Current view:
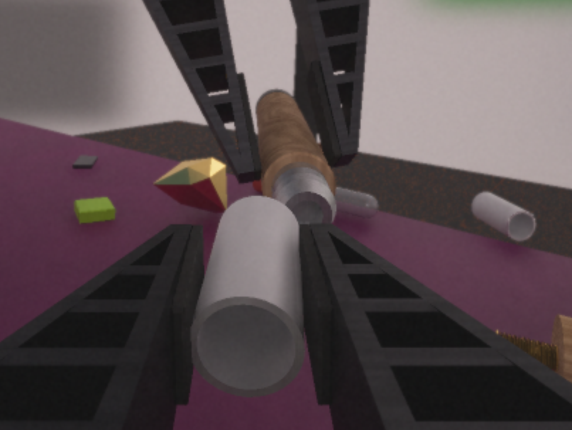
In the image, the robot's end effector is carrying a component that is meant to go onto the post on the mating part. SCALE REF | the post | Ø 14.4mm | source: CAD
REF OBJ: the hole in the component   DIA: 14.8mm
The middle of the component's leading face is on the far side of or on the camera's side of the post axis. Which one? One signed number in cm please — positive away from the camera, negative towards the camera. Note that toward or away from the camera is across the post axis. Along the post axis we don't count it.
+0.03
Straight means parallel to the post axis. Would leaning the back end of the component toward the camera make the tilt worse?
No
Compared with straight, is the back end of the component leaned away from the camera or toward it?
Away from the camera
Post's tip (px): [307, 215]
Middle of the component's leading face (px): [258, 232]
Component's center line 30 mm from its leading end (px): [247, 330]
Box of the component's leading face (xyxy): [218, 195, 299, 269]
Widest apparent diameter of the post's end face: 50 px
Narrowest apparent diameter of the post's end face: 47 px
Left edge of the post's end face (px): [282, 219]
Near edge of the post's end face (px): [303, 192]
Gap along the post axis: 0.43 cm
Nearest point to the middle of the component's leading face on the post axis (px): [309, 223]
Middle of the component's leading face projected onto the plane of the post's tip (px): [258, 224]
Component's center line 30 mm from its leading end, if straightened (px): [262, 317]
